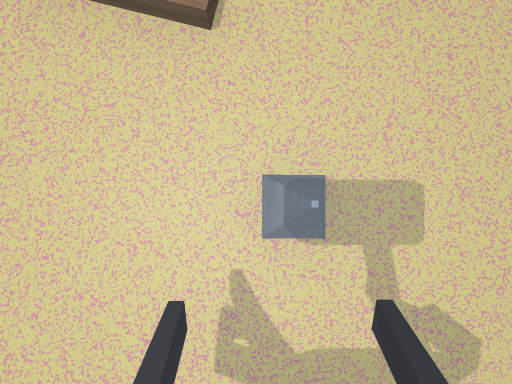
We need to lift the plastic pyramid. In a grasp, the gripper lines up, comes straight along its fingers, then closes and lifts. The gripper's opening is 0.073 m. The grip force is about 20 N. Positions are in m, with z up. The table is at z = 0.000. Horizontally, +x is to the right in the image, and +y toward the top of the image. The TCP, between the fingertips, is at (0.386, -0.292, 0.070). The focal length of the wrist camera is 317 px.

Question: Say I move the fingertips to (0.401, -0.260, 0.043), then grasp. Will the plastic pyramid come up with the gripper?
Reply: Yes

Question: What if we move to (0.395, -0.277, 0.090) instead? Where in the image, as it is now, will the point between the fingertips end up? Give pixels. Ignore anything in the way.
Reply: (313, 289)

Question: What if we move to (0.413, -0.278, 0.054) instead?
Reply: (339, 270)

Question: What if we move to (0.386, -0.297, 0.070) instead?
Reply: (280, 328)

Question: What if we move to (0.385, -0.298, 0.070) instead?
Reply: (278, 332)

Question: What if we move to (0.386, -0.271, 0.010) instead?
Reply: (272, 244)

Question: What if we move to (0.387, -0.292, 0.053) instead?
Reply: (280, 303)

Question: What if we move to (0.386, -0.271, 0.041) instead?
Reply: (274, 251)
